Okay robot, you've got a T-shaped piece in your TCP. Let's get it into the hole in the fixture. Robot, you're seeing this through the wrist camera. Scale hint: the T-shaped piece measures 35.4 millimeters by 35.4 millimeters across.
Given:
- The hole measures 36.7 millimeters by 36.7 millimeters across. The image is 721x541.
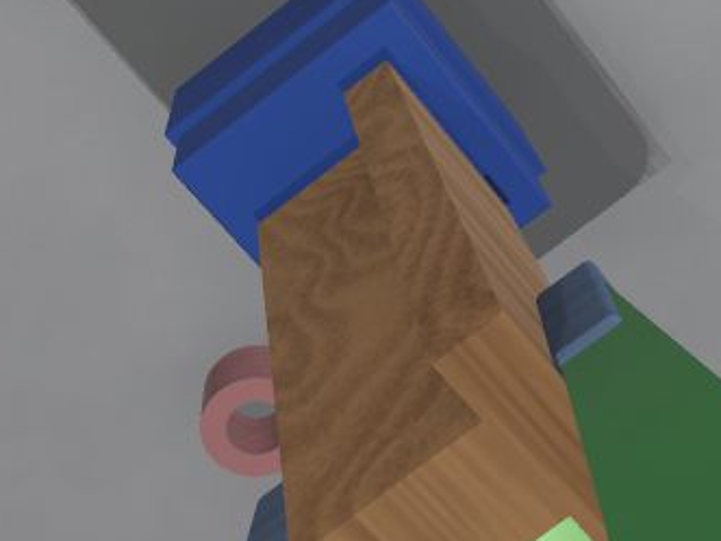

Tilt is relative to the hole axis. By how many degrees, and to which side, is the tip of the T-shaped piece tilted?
3° to the left
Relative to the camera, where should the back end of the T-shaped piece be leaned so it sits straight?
Toward the camera
